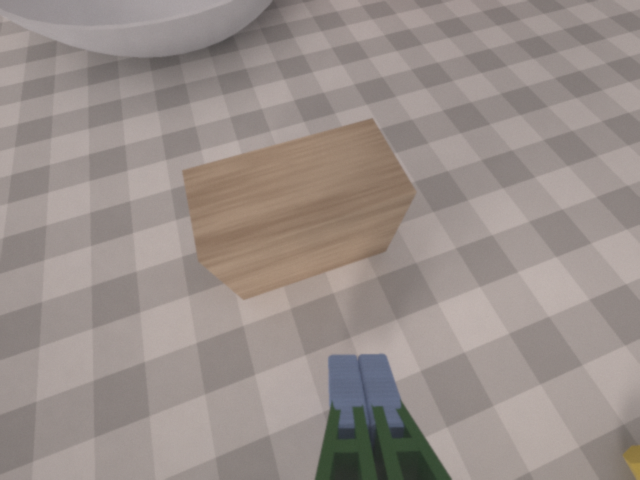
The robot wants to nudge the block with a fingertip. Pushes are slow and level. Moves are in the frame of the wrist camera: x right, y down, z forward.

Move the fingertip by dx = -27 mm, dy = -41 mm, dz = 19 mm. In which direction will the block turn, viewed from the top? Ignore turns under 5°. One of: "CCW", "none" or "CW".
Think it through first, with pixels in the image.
The push goes from [356, 373] to [279, 240].
In the image, it goes mostly up.
The center of mass is at [301, 218]. Projected to the push's height, it's at [303, 229].
The push's line passes left of the center of mass.
Pushing up, left of the center of mass, turns it clockwise.
Answer: CW
